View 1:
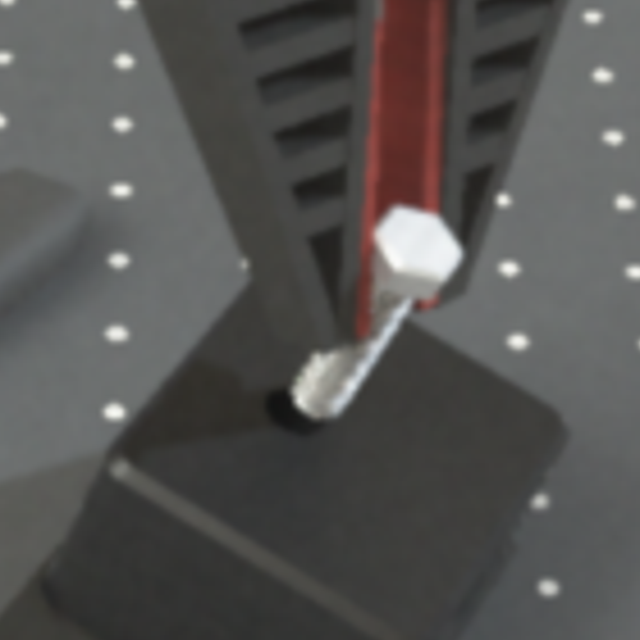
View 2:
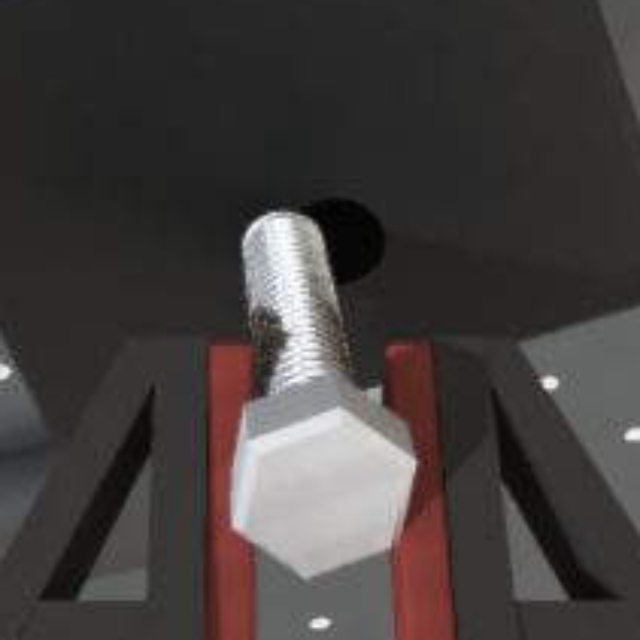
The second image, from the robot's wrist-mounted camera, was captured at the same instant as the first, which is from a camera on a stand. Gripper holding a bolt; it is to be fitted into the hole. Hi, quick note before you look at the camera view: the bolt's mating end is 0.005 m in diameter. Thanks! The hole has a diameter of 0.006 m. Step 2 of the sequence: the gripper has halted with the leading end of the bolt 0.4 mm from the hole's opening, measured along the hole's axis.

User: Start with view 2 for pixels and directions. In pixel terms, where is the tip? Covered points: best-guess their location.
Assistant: (283, 247)
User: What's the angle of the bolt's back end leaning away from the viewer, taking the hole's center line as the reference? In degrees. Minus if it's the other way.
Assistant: -6
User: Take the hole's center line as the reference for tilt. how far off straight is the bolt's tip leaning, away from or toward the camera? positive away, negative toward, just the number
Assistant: +6°
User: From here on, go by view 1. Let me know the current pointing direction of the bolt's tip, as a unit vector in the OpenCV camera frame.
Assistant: [-0.44, 0.68, 0.58]
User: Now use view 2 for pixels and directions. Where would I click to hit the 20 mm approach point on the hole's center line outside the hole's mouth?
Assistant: (357, 478)
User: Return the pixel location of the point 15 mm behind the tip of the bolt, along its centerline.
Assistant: (306, 390)
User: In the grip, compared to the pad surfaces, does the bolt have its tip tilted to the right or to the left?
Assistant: Left
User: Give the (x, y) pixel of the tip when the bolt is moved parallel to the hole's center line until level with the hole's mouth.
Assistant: (282, 243)
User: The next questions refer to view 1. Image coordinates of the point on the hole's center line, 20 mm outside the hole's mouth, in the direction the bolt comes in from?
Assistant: (372, 261)
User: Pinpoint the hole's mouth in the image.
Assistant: (294, 411)
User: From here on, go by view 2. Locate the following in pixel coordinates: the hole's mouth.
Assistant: (334, 241)
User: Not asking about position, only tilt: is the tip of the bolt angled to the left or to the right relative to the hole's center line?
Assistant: Left
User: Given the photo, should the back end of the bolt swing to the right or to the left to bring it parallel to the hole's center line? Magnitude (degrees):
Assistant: 4° left
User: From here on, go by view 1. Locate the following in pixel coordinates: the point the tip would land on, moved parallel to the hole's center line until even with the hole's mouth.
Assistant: (316, 400)
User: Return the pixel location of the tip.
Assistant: (317, 397)
